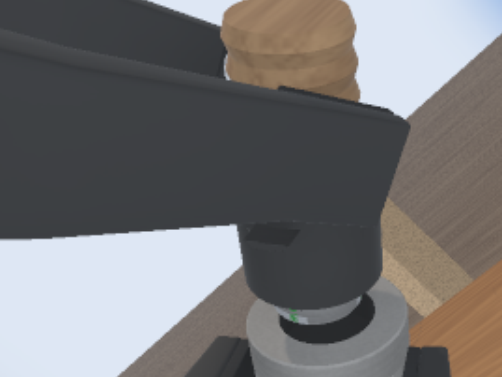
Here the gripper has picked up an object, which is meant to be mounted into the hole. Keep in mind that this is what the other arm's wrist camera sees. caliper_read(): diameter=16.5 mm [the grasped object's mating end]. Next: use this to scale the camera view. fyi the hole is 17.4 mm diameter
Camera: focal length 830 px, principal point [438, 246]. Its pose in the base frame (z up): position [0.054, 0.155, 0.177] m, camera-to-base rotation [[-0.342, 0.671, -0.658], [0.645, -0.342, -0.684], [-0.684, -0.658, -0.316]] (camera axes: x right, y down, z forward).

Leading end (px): [317, 297]
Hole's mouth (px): [327, 312]
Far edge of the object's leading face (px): [314, 272]
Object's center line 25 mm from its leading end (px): [305, 179]
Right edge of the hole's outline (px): [374, 305]
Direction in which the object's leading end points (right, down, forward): [0.00, 0.83, 0.56]
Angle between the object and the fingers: 67°
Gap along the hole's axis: 0.7 mm
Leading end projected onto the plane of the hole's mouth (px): [318, 300]
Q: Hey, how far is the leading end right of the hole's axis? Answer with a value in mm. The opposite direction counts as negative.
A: -1.3
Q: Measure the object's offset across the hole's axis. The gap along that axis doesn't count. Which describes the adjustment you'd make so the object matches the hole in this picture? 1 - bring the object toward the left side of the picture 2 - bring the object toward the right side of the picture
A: 2
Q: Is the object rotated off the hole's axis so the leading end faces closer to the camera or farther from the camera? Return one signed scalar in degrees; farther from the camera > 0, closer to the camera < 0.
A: 0
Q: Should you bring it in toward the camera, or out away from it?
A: In toward the camera
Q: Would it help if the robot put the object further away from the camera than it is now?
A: No
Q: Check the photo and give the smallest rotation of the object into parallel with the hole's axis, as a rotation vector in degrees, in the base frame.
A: [1, 1, 0]
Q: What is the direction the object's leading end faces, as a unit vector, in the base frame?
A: [0.18, -0.67, -0.72]
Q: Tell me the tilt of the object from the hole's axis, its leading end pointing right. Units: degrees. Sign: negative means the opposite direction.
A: -1
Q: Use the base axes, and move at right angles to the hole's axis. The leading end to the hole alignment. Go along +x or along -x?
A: +x
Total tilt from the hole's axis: 2°
